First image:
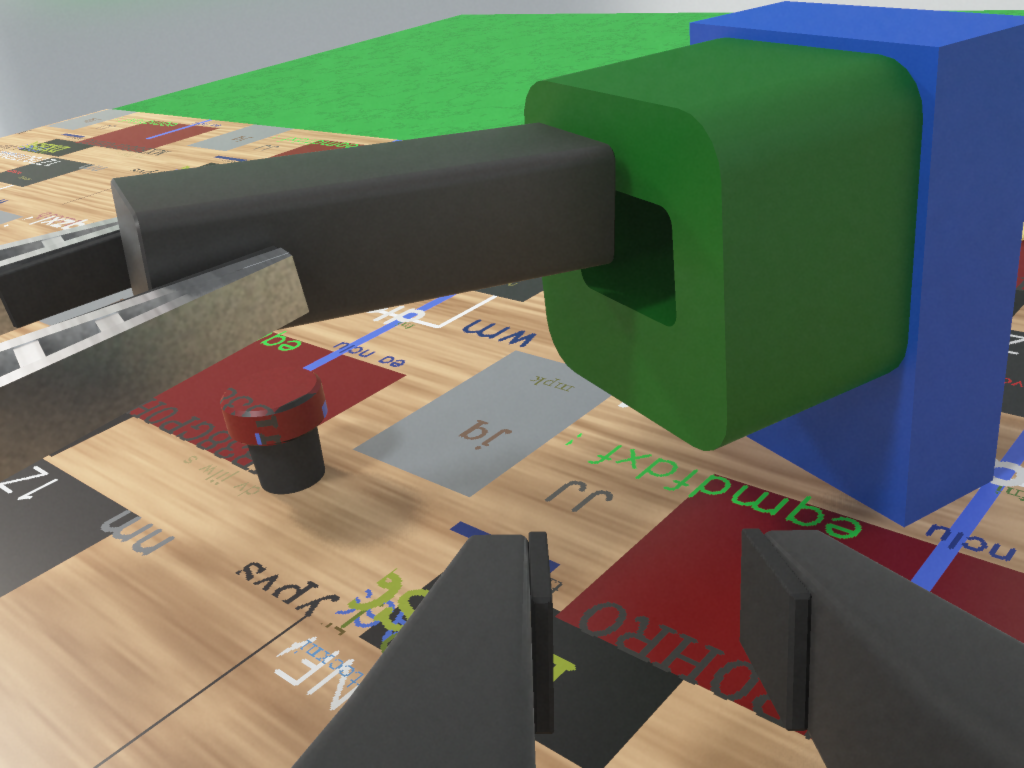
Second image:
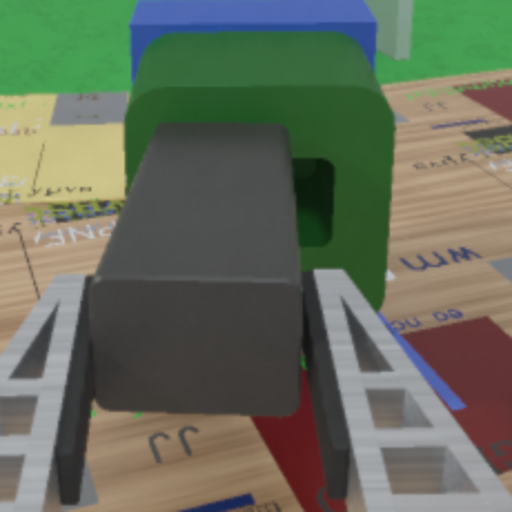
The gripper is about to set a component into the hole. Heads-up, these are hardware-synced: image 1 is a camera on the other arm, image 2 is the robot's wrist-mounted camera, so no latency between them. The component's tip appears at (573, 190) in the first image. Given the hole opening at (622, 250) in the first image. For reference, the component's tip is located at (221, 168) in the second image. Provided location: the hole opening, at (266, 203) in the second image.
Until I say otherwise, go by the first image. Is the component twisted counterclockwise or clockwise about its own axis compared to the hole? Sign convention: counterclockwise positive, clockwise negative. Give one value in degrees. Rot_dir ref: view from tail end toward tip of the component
0
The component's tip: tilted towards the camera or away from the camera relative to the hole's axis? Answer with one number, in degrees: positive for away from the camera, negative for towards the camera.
0
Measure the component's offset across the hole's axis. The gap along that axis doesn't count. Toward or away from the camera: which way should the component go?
Toward the camera
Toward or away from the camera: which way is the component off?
Away from the camera
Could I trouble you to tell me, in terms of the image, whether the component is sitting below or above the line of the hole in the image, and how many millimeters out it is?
Above, 13 mm
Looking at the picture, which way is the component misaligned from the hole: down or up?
Up
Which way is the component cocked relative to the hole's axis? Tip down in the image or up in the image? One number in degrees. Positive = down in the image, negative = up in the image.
6
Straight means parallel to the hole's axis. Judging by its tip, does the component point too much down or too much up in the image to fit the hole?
down
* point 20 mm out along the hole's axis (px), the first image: (530, 280)
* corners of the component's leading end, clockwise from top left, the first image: (536, 122), (615, 148), (614, 263), (538, 226)
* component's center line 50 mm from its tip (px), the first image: (315, 232)
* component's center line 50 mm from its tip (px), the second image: (207, 262)
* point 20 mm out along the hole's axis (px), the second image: (270, 246)
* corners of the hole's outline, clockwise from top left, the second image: (197, 158), (335, 158), (332, 247), (199, 247)
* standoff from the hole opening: 3 mm
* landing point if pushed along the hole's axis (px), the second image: (221, 163)
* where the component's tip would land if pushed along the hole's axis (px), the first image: (587, 186)
